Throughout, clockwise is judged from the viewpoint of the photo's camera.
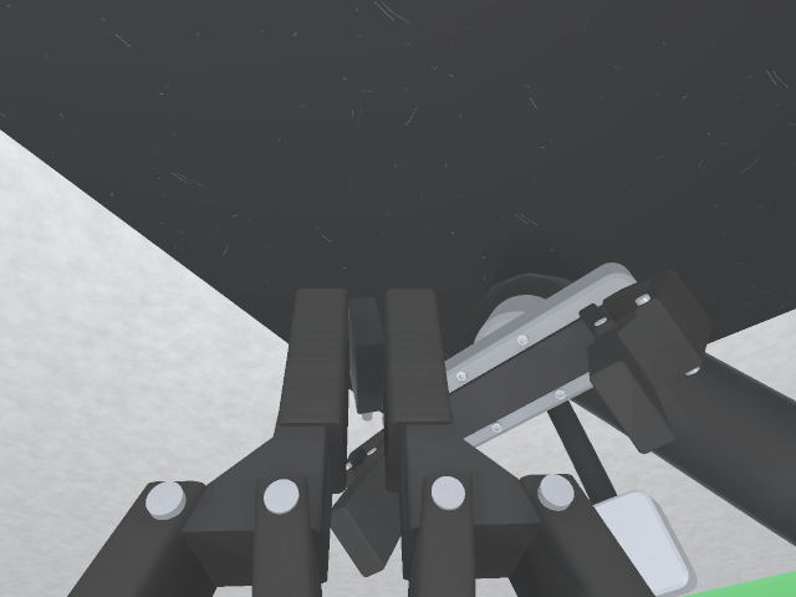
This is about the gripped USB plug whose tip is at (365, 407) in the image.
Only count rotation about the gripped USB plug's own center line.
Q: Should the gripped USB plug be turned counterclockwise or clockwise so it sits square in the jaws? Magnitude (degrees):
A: 10° clockwise
